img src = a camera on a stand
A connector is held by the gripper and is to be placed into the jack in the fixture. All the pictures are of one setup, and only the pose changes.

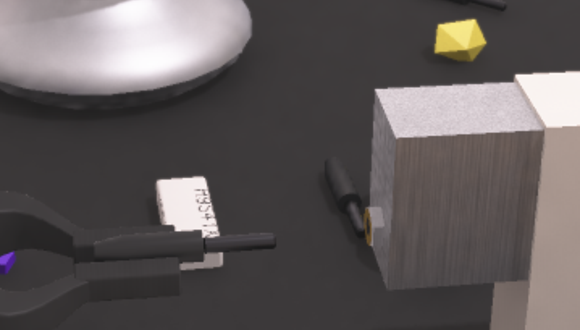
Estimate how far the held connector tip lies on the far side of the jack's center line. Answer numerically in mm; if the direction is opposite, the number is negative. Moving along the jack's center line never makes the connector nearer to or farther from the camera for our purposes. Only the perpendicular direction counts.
1.7
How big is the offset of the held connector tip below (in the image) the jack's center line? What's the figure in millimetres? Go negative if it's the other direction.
1.9
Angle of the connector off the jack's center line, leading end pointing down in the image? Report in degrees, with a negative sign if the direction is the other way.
-0.3
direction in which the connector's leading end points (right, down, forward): [0.99, -0.06, 0.16]

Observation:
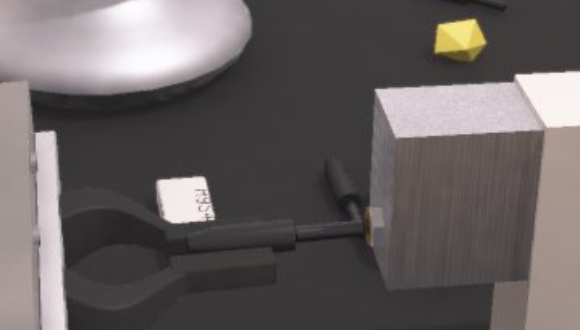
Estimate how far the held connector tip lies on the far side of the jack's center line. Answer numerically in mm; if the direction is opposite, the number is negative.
2.4
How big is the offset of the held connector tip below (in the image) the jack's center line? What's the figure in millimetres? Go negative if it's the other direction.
0.2
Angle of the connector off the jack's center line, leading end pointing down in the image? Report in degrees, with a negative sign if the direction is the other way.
-1.9
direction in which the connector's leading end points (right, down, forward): [0.98, -0.08, 0.17]

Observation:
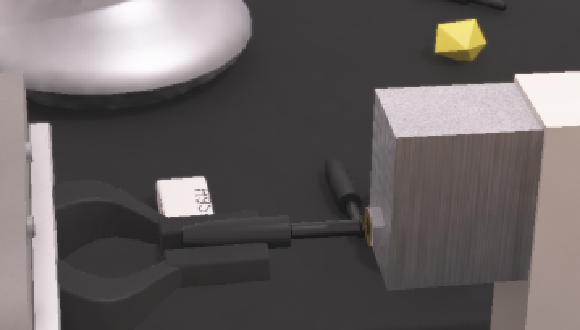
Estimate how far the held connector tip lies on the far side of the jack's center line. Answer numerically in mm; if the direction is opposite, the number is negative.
0.0
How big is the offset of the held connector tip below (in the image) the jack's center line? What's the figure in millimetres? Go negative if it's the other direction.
0.0
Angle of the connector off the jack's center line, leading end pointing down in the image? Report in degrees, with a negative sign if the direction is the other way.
0.0
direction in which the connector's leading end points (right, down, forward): [0.99, -0.05, 0.15]

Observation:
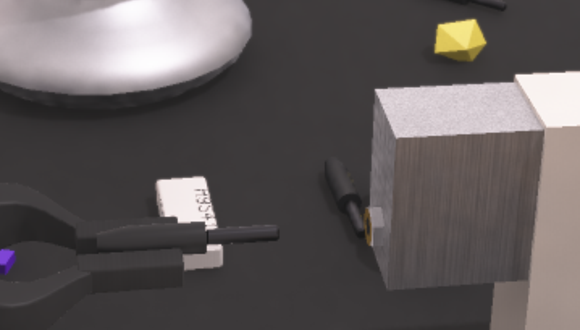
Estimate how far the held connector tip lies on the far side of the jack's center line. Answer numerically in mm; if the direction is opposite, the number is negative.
0.0
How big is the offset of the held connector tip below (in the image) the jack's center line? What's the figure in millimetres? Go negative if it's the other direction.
0.0
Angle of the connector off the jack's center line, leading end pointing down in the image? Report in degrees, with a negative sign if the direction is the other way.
0.0
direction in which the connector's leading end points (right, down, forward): [0.99, -0.05, 0.16]

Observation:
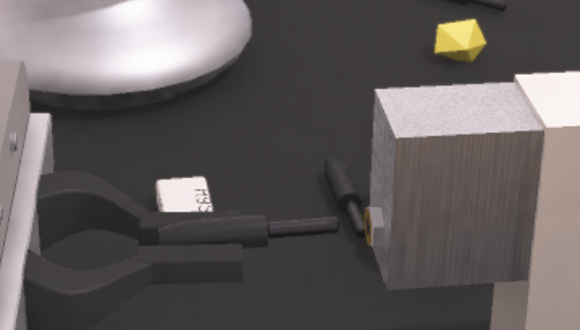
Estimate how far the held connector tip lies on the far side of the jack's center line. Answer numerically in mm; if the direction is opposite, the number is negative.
-0.8
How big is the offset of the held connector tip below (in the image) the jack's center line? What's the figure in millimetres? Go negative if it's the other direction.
-0.9
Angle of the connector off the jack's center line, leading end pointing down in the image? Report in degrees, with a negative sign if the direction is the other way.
-0.9
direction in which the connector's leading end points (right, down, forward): [0.99, -0.07, 0.15]

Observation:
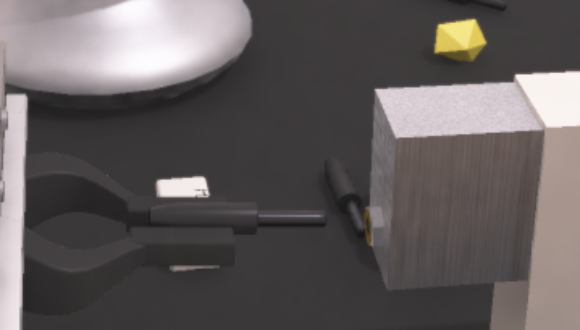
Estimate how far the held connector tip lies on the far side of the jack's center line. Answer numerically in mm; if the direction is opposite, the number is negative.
5.3
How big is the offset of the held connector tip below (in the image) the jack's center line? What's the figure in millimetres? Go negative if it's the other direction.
-2.5
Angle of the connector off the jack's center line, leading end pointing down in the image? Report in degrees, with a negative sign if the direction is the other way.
3.9
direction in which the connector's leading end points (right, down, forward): [0.98, 0.02, 0.19]

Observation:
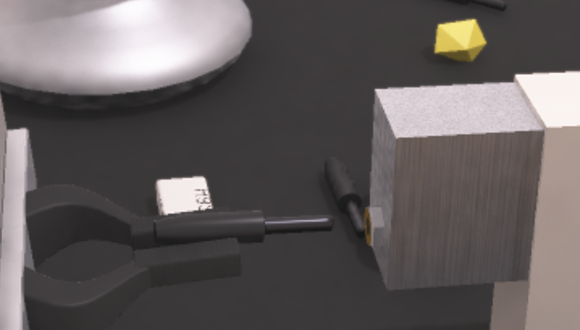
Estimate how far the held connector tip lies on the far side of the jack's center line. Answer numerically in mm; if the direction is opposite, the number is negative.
1.2
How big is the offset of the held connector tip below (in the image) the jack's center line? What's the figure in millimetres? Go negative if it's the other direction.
-1.5
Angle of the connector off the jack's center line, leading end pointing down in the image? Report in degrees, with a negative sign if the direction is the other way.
0.7
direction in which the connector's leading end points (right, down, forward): [0.97, -0.03, 0.25]

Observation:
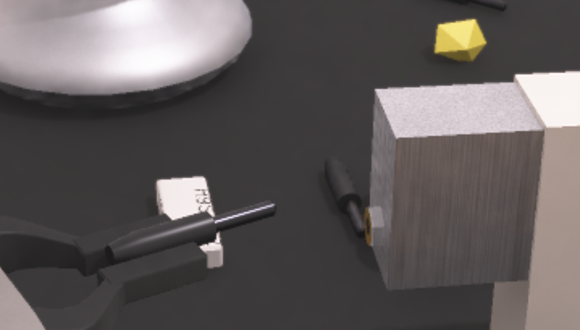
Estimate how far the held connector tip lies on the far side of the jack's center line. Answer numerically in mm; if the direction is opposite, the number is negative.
2.2
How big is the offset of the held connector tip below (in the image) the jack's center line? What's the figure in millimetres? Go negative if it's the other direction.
-6.2
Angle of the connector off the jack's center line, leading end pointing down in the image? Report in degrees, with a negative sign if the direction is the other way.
-11.6
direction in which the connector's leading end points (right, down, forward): [0.84, -0.22, 0.49]
